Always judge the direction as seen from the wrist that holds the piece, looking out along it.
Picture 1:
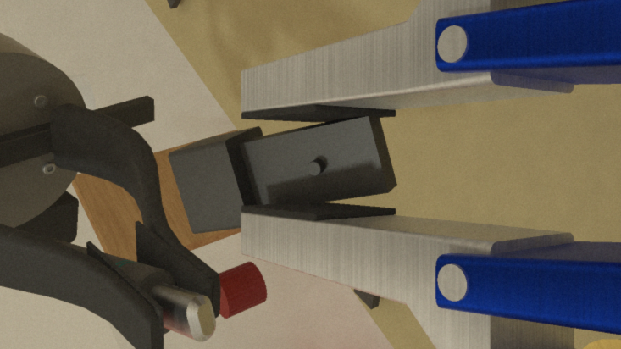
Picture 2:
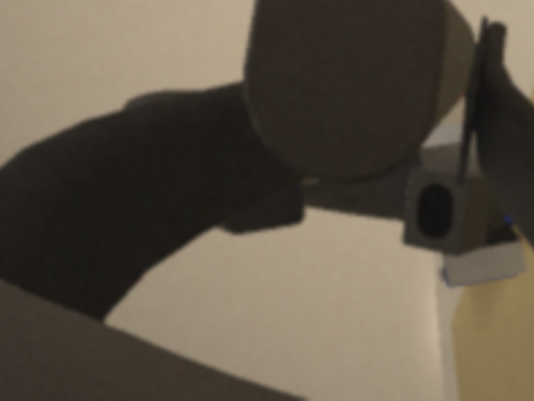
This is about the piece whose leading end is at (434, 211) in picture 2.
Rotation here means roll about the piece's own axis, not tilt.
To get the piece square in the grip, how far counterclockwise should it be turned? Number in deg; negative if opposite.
-16
